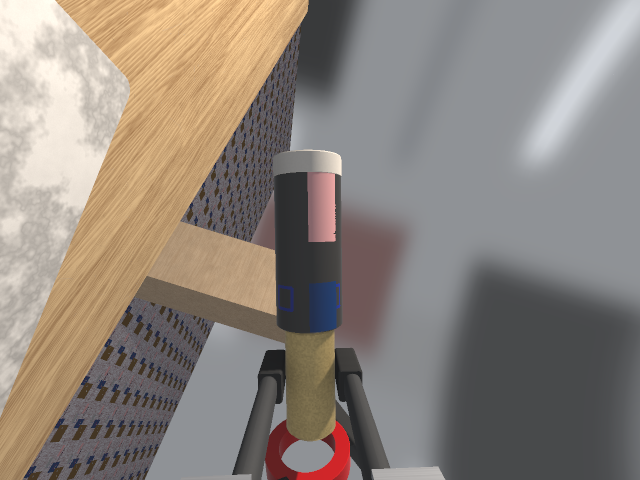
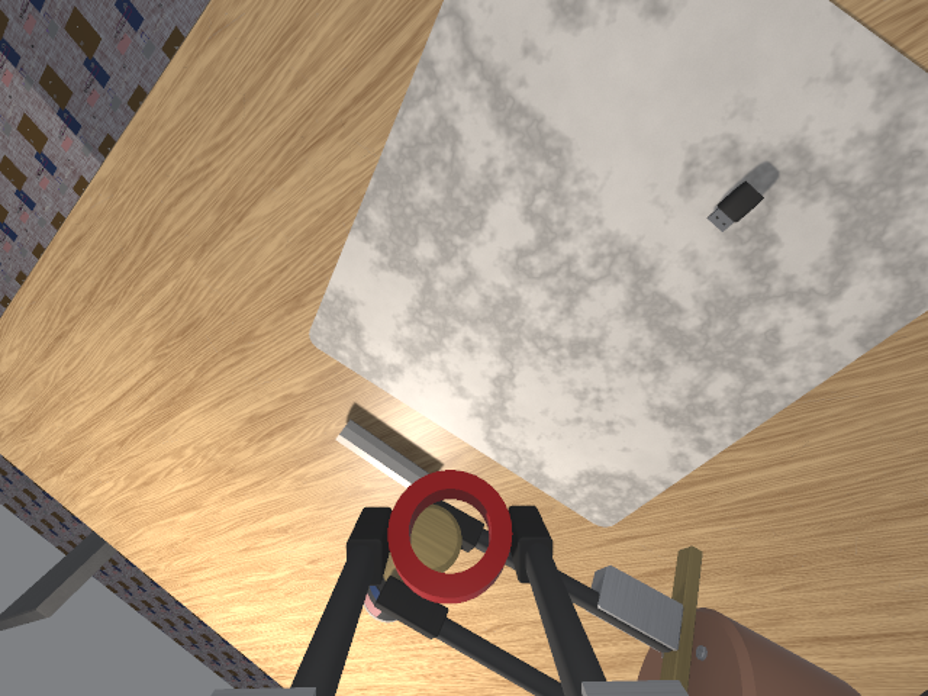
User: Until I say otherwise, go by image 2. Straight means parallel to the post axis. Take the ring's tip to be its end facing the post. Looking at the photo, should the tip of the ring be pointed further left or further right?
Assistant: It should be pointed further left.

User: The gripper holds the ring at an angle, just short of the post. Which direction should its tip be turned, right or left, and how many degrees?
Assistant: Left, 12 degrees

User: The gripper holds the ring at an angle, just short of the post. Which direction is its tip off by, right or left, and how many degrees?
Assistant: Right, 12 degrees

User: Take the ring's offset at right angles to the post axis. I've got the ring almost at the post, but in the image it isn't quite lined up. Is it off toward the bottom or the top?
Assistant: bottom

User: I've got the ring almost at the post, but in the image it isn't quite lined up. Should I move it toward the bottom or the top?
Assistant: top

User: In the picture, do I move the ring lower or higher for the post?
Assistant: Move it higher in the picture.

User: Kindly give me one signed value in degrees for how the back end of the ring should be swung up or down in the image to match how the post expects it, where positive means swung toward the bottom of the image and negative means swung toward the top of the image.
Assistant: +4°

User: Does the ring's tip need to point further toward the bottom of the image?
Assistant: No

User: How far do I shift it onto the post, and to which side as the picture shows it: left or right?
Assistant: 6 mm to the left

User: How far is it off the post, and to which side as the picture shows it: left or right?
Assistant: 6 mm to the right
